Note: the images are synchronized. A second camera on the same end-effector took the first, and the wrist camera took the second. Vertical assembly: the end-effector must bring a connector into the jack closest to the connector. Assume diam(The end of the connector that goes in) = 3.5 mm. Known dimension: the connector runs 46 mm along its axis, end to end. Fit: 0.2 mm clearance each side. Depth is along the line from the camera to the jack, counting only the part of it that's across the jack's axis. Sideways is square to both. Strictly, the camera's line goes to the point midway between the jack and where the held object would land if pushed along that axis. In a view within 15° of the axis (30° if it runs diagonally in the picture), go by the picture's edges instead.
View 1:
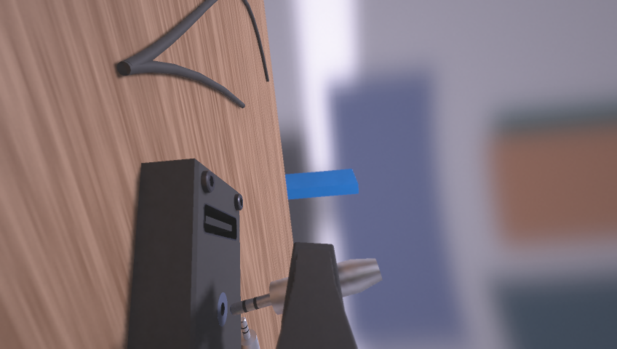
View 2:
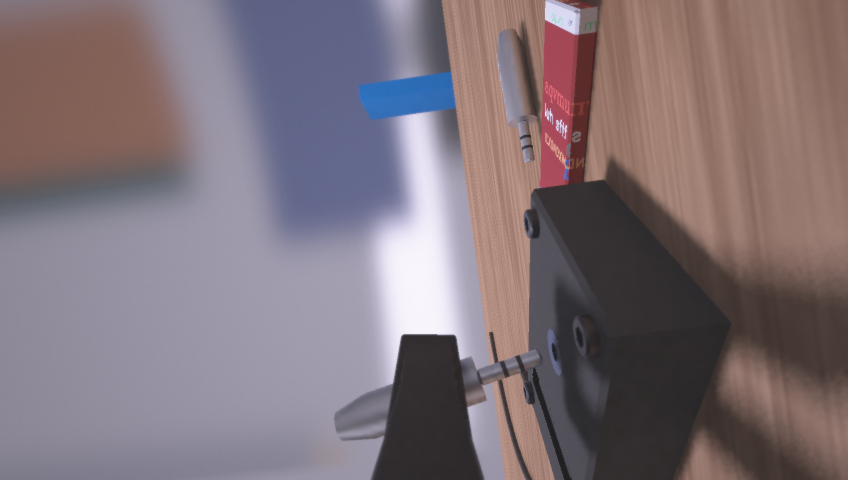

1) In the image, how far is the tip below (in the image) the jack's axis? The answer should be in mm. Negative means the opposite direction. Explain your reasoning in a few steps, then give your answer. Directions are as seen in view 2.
Tip at (541, 356), jack at (554, 351)
Gap along the axis ≈ 3.1 mm
Pushed straight in, it lands at (556, 354)
Its miss has a component of 2.8 px toward the bottom of the picture
Scale that way ≈ 4.92 px/mm
Offset = 2.8 / 4.92 = 0.6 mm
Answer: 0.6
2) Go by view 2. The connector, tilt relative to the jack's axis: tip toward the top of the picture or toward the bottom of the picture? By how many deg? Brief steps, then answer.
Tip at (541, 356)
30 mm back along its center line: (408, 402)
If it were straight, that would be at (401, 373)
The difference has a component of 30.1 px toward the bottom of the picture
At about 4.9 px/mm, that's 30.1 / 4.9 = 6.1 mm
Its rear end leans asin(6.1 / 30) = 12° that way, so its tip points toward the top of the picture
Answer: Up, 12°
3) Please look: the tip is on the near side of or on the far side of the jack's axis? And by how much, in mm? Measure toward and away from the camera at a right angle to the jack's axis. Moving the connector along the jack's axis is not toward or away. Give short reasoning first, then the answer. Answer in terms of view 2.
View 2: tip at (541, 356), jack at (554, 351)
View 1: tip at (231, 310), jack at (222, 309)
Let g be the gap along the axis, d the offset away from view 2's camera, and s the offset downward in view 2
s ≈ 0.6 mm
In view 2 it looks 2.9 mm out along the axis: 0.98 g + 0.22 d = 2.9
In view 1 it looks 0.4 mm across the axis (down is positive): -0.84 d - 0.55 s = 0.4
Solving: g = 3.2 mm, d = -0.9 mm
Answer: Near side, 0.9 mm
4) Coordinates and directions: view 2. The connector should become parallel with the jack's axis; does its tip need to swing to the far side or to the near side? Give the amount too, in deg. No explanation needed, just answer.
Far side, 5°
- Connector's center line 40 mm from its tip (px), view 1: (358, 274)
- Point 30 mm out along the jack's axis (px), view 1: (319, 302)
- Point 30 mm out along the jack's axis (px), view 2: (415, 368)
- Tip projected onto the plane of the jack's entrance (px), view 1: (221, 310)
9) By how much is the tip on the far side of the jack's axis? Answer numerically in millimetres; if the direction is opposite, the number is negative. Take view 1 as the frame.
-1.0
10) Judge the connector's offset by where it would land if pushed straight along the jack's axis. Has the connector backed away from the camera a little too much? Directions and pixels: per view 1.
No
